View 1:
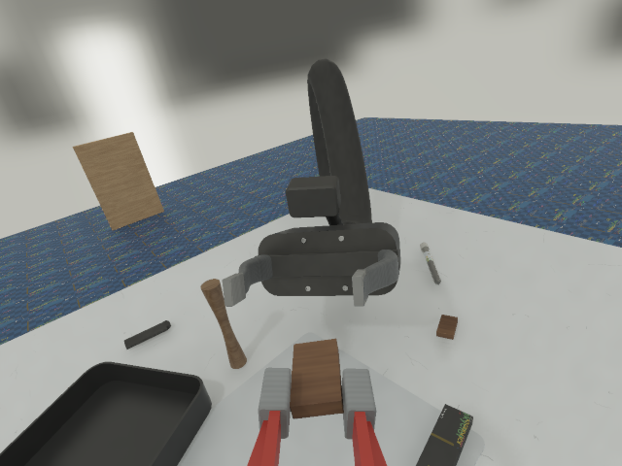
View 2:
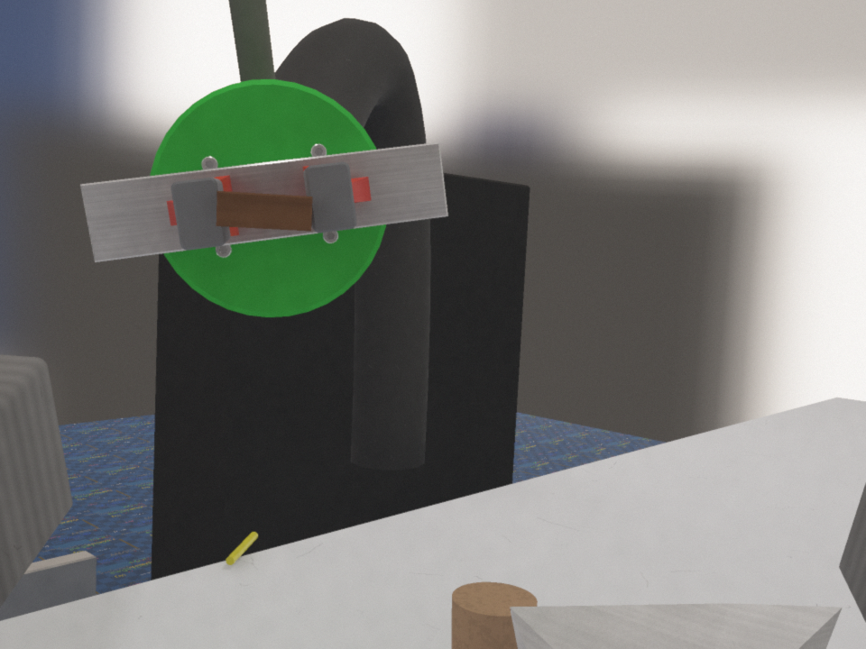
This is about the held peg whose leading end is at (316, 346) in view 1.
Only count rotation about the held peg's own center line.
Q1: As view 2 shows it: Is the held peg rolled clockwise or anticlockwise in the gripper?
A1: clockwise
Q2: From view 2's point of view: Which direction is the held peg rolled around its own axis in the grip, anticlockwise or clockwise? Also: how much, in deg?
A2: 10° clockwise
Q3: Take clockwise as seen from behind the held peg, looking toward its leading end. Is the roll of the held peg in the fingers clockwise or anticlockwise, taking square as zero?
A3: anticlockwise
